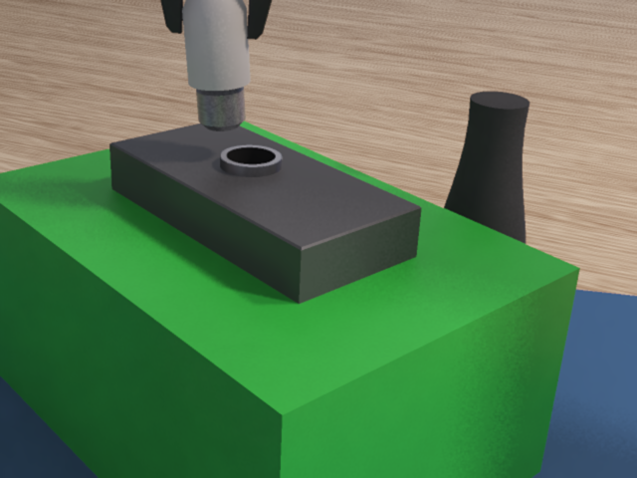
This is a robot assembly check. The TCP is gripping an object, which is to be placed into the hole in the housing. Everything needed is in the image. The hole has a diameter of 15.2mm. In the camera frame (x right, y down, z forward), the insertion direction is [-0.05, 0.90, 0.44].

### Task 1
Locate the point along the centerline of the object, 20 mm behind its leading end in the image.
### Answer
[218, 62]
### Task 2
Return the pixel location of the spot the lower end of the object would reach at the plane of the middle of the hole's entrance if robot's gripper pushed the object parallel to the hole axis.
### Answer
[222, 146]
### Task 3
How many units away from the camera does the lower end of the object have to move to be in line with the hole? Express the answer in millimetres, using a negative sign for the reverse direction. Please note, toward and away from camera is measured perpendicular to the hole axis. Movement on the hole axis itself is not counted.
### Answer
-7.9
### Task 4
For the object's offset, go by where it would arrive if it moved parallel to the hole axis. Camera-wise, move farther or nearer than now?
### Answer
Nearer
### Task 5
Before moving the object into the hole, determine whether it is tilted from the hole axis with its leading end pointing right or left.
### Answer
right
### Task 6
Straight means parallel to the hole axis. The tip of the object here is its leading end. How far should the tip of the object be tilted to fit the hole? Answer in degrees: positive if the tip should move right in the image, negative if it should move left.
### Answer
-4°
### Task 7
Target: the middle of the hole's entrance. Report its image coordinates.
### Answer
[251, 155]
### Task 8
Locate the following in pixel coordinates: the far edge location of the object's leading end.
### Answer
[222, 120]
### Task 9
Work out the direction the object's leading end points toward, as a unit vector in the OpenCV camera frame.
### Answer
[0.02, 0.90, 0.43]
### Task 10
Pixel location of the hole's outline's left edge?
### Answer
[226, 155]
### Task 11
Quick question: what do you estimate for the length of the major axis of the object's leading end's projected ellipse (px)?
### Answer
33 px
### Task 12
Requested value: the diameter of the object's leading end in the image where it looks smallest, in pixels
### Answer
10 px
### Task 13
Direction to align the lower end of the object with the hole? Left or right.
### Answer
right
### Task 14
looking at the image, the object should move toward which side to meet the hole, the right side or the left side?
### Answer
the right side
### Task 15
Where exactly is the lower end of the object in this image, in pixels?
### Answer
[222, 126]
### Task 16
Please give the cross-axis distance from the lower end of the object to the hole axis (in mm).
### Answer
11.9 mm
